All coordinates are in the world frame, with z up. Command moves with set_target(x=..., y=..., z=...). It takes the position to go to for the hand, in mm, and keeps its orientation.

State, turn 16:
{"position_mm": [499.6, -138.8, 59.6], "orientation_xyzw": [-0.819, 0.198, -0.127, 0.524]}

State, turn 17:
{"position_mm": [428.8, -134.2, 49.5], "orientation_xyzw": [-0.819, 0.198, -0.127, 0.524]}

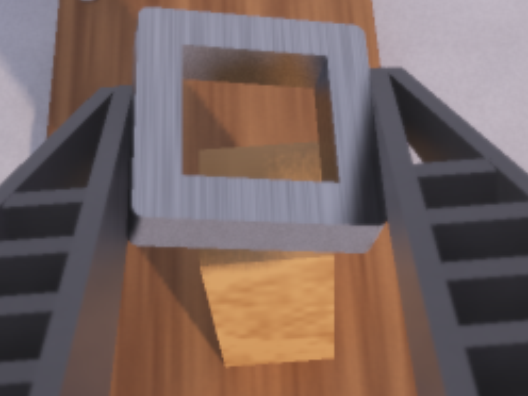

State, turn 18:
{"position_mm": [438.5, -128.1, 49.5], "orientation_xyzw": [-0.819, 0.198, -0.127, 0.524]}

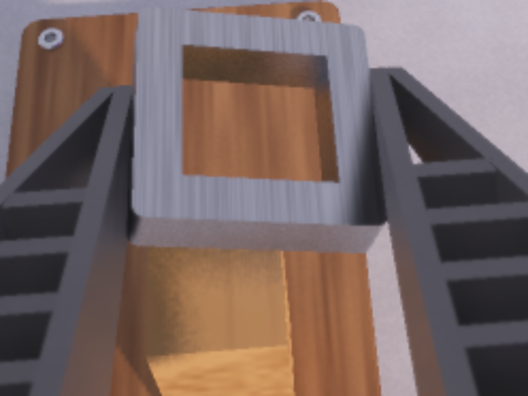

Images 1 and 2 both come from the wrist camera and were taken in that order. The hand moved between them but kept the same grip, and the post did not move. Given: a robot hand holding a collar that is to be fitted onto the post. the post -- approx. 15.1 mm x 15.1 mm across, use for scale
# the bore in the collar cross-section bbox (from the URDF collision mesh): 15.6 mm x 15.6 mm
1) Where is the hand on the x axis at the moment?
438.5
